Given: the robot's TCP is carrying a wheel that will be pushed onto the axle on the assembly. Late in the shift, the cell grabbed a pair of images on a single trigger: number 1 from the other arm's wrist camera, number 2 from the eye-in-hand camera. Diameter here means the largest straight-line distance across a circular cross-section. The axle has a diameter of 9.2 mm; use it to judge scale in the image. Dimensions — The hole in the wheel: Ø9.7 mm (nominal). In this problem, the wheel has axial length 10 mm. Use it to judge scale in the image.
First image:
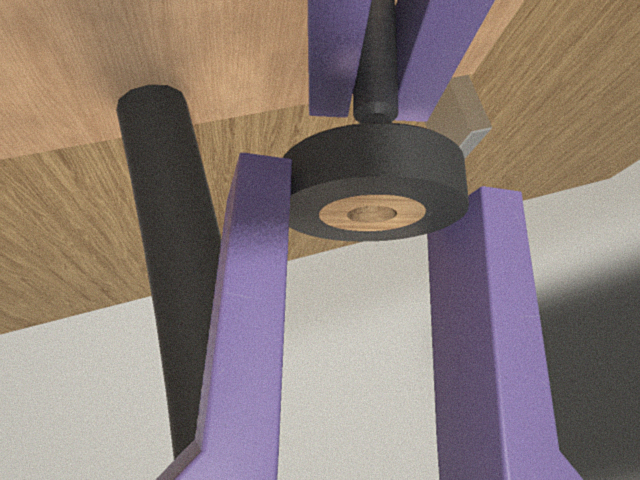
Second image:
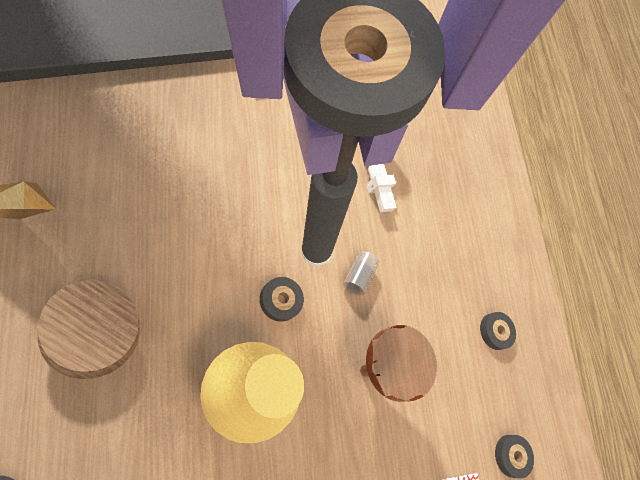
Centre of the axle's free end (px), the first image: (375, 121)
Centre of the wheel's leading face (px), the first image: (370, 166)
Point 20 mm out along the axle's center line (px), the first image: (377, 214)
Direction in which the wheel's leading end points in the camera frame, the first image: [0.00, -0.95, 0.30]
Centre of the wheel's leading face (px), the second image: (358, 70)
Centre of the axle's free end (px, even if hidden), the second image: (355, 88)
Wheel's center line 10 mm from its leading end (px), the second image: (366, 43)
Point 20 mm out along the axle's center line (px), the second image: (368, 36)
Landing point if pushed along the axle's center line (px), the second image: (353, 92)
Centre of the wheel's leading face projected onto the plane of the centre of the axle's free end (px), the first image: (369, 124)
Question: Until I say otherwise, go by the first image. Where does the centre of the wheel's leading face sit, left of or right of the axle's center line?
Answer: Left
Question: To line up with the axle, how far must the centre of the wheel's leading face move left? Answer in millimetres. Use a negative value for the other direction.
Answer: -1.2
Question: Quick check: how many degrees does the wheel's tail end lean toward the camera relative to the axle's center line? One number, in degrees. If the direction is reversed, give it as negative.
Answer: -1
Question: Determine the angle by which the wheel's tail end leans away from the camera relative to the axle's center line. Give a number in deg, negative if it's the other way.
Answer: 1
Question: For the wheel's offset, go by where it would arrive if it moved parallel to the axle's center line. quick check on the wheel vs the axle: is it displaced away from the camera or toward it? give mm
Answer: away from the camera, 1.1 mm
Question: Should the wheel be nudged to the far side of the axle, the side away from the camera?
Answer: No
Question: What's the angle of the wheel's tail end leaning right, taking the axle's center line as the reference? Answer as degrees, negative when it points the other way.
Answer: 1
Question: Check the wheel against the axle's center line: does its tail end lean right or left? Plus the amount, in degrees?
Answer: Right, 1°
